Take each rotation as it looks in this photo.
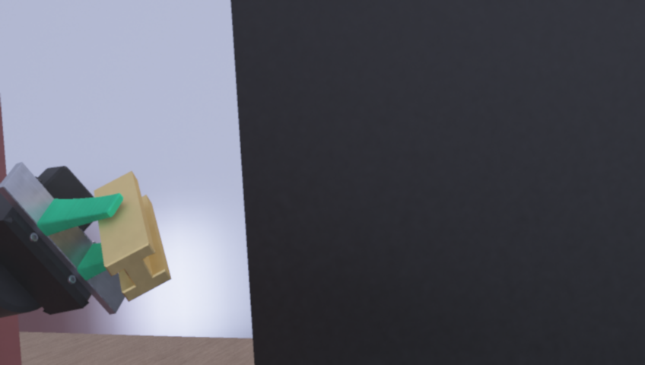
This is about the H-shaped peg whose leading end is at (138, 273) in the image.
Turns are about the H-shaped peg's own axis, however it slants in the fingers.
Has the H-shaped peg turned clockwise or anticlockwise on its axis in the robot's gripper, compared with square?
Clockwise
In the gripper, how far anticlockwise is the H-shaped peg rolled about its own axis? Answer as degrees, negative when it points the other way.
-6.4
